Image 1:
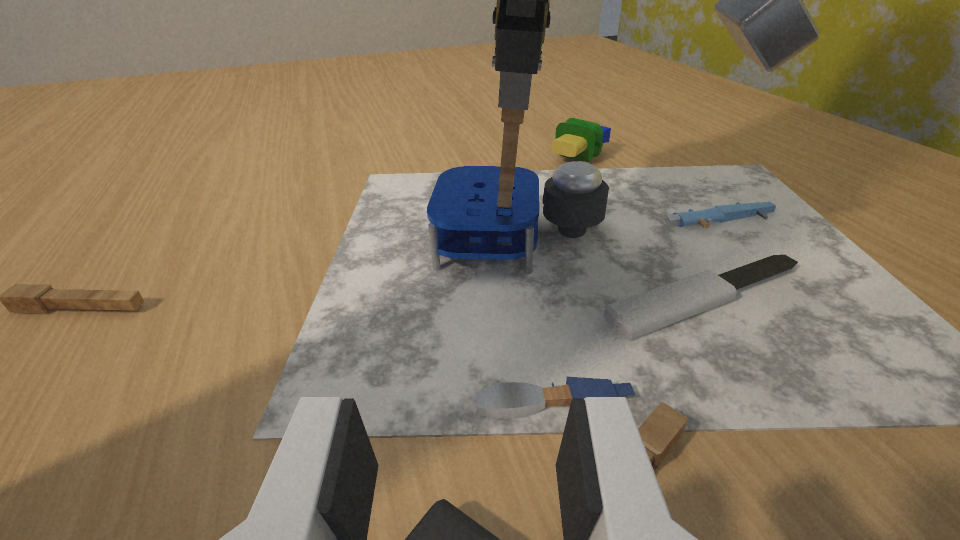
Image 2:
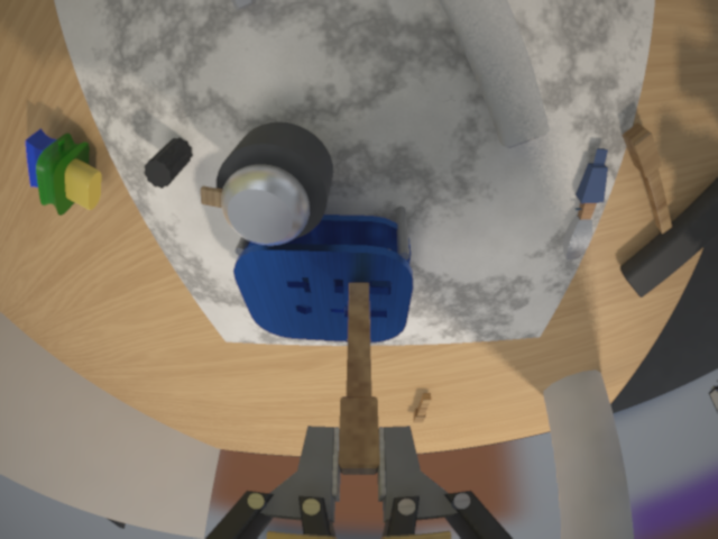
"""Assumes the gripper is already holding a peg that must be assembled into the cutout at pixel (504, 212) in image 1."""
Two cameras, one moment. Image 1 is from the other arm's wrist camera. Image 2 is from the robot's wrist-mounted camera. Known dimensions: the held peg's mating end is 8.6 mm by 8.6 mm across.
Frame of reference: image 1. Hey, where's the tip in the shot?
(504, 204)
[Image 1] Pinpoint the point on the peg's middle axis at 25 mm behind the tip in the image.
(507, 167)
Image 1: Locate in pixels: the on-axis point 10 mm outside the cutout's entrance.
(504, 197)
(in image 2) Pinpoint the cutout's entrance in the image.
(380, 287)
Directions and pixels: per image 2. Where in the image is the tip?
(359, 289)
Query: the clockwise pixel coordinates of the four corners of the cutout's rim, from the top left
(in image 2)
(369, 280), (392, 281), (390, 295), (369, 294)
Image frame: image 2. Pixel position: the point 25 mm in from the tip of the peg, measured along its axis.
(359, 334)
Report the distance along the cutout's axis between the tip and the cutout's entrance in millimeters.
1 mm
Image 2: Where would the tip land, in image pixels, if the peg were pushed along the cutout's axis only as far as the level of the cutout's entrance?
(359, 287)
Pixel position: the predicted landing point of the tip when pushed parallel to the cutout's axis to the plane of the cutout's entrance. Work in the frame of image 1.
(504, 205)
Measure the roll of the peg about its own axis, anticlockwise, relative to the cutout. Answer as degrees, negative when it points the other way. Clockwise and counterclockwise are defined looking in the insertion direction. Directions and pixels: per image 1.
0
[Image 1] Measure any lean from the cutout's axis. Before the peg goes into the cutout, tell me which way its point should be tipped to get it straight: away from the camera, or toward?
Toward
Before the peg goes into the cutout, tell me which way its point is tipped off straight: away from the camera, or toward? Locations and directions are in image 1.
Away
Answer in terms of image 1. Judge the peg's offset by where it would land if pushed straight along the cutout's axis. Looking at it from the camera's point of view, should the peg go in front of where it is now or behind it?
front
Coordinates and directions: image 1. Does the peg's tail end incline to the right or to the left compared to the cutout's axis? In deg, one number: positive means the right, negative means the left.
5
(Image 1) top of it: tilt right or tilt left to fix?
left
